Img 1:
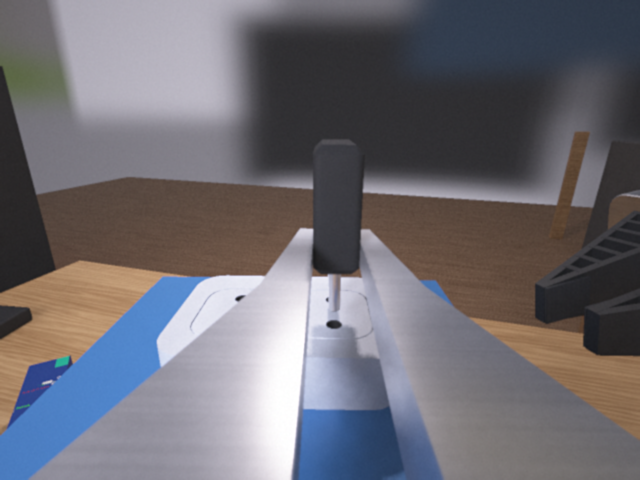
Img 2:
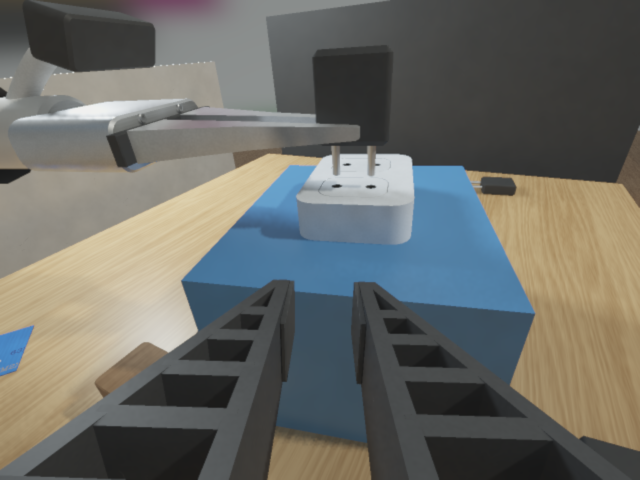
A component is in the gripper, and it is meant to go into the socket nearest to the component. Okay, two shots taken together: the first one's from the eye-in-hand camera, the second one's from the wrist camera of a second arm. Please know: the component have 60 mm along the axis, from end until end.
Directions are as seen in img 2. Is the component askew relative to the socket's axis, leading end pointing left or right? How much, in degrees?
0°
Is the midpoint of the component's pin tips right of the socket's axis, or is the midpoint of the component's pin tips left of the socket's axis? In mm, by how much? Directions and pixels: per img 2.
0.0 mm
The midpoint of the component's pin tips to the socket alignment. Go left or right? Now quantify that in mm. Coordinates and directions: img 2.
0.0 mm
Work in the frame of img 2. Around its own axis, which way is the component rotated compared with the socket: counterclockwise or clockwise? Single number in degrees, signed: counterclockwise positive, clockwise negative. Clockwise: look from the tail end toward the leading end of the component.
0
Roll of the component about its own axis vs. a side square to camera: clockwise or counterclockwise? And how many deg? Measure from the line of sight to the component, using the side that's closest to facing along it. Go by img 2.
Clockwise, 7°
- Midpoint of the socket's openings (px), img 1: (333, 311)
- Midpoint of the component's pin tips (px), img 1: (333, 297)
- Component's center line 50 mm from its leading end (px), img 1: (336, 172)
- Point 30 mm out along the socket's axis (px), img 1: (335, 242)
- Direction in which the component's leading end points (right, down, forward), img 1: [-0.01, 0.94, 0.33]
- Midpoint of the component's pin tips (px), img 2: (353, 175)
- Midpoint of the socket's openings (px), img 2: (353, 186)
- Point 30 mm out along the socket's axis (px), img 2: (353, 130)
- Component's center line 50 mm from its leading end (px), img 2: (353, 72)
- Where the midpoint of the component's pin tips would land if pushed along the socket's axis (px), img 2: (353, 186)
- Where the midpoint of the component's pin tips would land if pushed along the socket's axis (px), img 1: (333, 311)
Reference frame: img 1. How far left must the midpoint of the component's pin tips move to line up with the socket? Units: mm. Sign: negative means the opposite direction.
0.0
